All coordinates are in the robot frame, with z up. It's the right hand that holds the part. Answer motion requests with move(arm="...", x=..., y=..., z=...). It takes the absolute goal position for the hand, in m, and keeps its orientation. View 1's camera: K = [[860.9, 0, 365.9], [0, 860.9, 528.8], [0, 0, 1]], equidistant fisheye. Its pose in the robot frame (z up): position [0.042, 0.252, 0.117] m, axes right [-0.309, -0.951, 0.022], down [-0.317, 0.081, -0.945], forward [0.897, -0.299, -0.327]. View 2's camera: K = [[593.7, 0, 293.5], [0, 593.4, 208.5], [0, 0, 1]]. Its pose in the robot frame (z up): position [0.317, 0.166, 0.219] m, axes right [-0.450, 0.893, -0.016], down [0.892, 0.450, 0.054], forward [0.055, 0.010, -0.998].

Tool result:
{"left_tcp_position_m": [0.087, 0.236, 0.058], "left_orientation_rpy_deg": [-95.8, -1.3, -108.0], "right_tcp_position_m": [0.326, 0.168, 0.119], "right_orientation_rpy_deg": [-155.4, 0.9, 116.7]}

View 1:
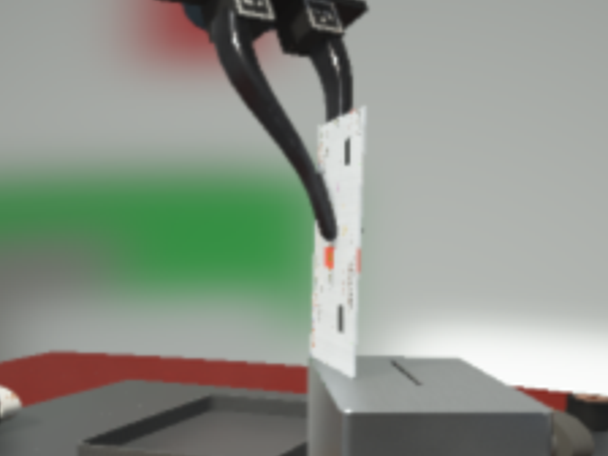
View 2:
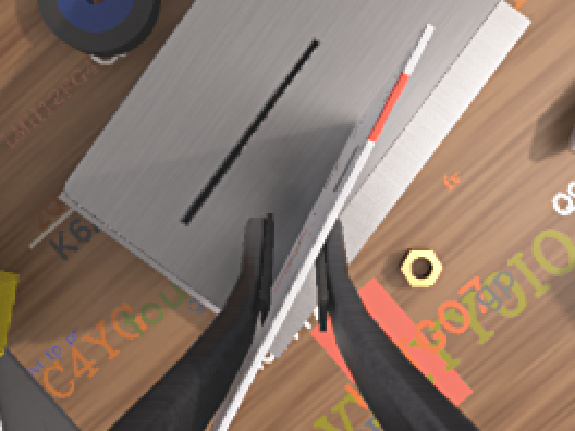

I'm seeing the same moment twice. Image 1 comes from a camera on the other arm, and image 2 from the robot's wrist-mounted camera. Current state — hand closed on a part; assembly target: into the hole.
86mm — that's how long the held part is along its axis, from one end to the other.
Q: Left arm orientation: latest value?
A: [-95.8, -1.3, -108.0]

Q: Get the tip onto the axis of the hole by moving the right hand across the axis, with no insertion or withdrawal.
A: move(arm="right", x=0.313, y=0.146, z=0.119)

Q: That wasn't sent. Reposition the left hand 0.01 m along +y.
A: move(arm="left", x=0.087, y=0.246, z=0.058)
